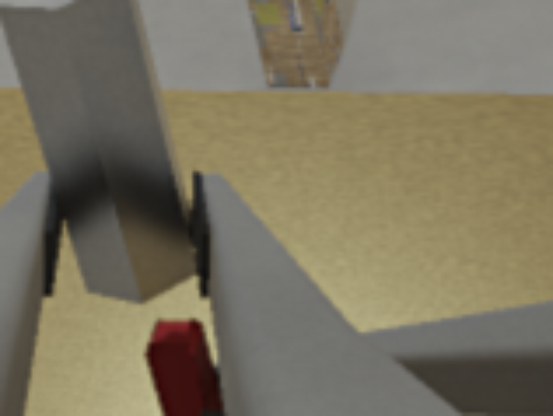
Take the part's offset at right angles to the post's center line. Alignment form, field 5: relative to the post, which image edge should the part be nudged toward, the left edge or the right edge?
Right edge

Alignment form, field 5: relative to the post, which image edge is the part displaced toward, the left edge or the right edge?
Left edge

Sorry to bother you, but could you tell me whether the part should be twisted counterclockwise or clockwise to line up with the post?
Clockwise
